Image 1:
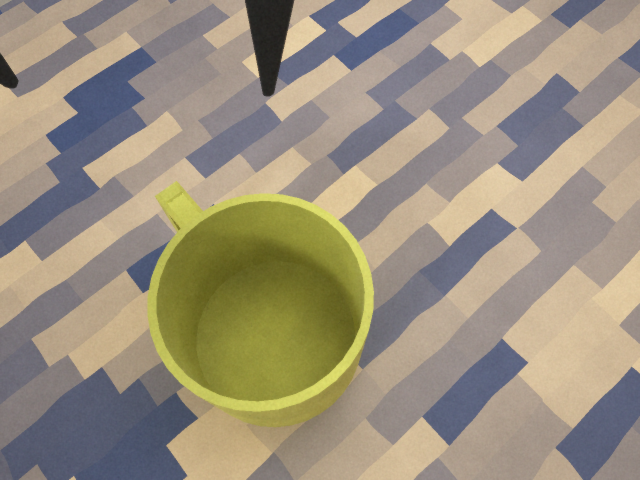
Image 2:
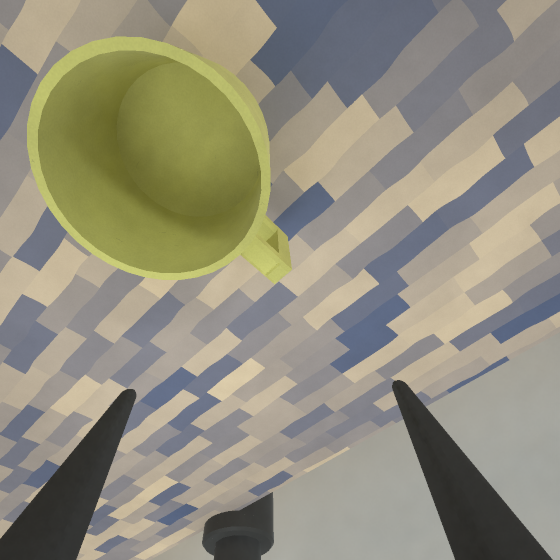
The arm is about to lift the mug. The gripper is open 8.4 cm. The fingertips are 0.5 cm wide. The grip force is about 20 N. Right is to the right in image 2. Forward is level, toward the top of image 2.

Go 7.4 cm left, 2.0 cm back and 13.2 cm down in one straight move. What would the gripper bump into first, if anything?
The mug
